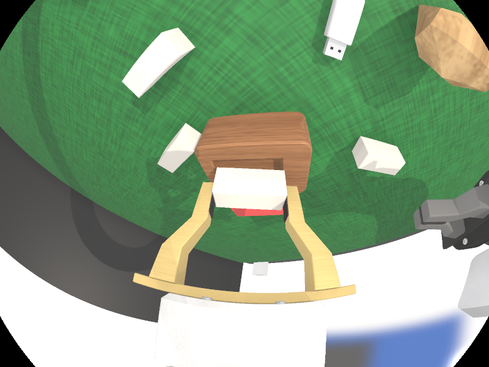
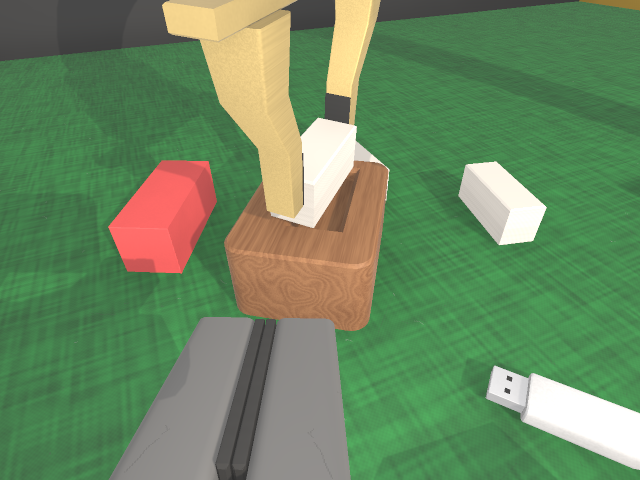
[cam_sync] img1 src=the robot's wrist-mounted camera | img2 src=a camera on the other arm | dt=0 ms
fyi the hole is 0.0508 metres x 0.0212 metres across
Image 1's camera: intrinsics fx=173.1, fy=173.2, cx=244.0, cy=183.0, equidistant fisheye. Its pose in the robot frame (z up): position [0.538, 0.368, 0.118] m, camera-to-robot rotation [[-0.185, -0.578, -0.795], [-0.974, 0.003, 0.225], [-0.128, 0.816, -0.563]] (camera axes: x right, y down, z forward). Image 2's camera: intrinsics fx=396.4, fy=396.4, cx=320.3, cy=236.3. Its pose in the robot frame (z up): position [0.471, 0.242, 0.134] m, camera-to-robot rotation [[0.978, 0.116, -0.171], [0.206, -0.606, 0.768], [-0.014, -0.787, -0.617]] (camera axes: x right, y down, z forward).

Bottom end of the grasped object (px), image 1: (250, 176)
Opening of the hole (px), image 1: (246, 170)
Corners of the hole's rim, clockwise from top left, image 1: (211, 162), (280, 160), (281, 178), (219, 179)
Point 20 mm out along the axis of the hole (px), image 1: (243, 193)
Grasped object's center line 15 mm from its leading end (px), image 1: (249, 192)
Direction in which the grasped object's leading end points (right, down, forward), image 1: [0.06, -0.78, 0.62]
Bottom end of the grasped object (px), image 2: (315, 190)
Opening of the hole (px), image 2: (325, 193)
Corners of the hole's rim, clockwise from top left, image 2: (315, 166), (356, 169), (338, 228), (289, 223)
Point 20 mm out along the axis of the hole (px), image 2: (325, 154)
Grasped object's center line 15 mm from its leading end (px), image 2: (315, 162)
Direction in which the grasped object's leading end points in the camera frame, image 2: [-0.02, 0.73, 0.69]
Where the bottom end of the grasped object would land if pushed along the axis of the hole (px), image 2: (315, 195)
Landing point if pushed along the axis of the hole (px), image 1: (250, 174)
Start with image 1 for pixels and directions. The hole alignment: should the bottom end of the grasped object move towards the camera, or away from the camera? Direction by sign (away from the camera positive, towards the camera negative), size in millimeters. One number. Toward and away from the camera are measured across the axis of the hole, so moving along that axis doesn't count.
-3.7
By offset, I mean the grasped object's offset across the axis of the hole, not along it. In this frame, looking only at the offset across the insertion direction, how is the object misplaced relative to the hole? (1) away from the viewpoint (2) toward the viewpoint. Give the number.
1
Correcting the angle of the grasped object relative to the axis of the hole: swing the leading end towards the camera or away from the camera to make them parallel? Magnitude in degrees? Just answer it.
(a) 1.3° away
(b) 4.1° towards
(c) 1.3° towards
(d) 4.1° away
b
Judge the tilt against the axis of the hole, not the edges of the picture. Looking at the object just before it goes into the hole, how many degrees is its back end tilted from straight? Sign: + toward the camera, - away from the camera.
+4.1°
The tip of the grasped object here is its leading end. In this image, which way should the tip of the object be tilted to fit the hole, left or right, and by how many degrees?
Right, 3.8 degrees
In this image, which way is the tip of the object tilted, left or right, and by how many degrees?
Left, 3.8 degrees
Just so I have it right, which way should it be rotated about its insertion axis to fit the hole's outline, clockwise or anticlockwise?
Anticlockwise
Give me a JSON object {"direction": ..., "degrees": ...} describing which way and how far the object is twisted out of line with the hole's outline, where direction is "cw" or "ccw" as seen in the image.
{"direction": "cw", "degrees": 10.6}
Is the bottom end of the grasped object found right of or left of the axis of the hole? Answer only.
Right
